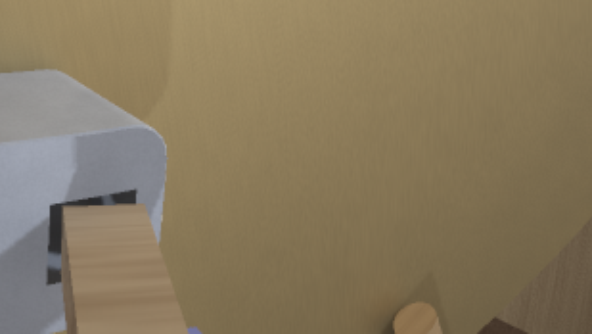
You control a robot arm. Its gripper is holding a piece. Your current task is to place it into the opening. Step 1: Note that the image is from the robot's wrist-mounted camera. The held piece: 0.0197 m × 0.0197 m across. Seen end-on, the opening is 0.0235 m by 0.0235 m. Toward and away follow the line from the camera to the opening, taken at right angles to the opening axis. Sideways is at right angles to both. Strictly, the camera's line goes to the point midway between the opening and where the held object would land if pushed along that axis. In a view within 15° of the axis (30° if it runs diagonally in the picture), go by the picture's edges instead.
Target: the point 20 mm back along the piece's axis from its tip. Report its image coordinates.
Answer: (111, 283)
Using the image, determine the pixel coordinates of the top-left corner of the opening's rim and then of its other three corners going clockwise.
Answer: (50, 204), (136, 189), (130, 267), (46, 285)
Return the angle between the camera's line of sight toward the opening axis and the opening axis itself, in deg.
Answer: 40
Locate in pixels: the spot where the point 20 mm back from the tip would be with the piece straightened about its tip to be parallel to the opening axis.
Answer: (143, 277)
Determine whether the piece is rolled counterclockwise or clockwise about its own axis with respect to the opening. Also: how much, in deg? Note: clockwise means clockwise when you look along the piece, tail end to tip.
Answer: 2° counterclockwise
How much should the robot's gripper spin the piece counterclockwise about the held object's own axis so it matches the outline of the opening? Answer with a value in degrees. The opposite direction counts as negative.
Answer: -2
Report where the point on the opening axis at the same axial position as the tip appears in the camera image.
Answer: (99, 244)
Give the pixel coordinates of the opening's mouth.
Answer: (92, 237)
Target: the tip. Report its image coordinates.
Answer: (102, 239)
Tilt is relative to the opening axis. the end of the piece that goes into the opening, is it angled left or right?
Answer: right
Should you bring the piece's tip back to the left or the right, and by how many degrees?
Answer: The left, 17°
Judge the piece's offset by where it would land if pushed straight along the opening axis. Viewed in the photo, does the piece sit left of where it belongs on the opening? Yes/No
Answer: No
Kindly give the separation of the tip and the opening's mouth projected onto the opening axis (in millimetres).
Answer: 3.9
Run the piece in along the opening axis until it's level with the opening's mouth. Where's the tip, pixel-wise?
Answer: (94, 232)
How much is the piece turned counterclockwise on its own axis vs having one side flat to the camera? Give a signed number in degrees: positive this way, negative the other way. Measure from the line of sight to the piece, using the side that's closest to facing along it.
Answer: -12
